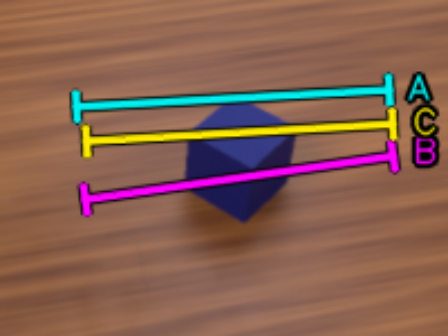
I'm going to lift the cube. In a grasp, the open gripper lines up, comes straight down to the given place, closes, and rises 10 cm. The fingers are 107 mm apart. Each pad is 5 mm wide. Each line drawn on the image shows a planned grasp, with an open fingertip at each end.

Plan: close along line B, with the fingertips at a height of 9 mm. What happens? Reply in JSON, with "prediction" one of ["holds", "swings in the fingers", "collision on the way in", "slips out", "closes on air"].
{"prediction": "holds"}
